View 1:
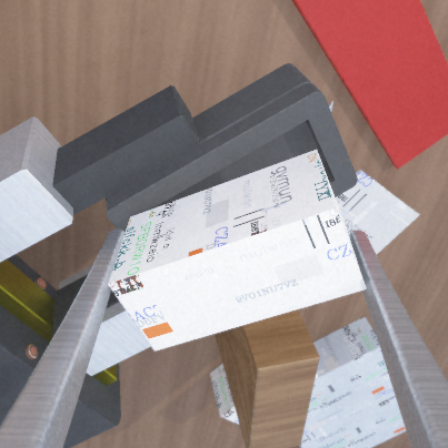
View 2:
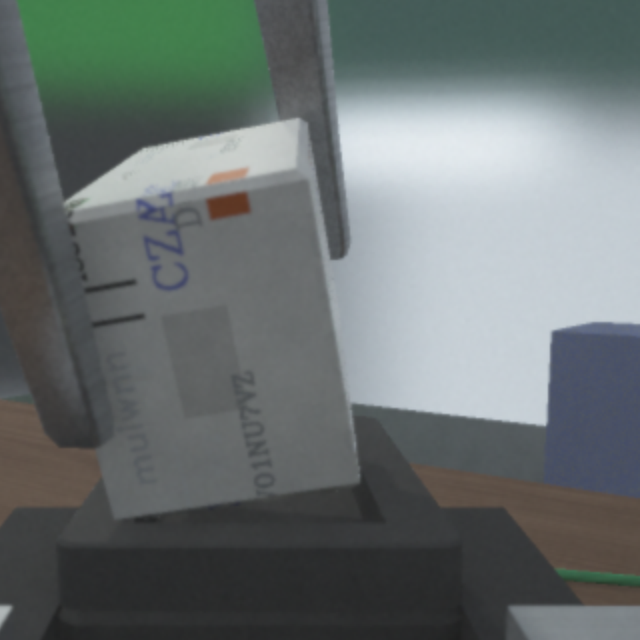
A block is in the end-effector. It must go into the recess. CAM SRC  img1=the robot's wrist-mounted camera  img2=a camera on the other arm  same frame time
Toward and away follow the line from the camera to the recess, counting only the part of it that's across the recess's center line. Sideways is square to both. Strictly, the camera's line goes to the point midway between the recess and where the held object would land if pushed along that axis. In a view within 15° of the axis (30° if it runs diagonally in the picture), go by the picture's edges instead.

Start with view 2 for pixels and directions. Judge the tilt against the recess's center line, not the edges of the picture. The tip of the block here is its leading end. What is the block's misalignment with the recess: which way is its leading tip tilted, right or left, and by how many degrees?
Right, 11 degrees

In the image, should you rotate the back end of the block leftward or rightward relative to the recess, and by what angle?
Rightward, 11°

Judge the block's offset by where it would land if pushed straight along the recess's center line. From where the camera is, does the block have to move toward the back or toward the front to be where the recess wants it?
back

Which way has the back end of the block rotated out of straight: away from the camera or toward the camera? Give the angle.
Toward the camera, 12°

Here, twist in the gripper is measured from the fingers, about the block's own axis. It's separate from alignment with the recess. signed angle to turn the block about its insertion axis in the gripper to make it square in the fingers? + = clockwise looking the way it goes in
+23°

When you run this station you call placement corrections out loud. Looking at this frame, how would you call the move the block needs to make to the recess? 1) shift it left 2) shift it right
2

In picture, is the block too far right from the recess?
No

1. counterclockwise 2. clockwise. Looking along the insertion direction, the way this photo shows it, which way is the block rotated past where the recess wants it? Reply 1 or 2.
2

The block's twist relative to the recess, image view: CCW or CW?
CW

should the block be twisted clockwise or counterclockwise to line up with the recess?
counterclockwise
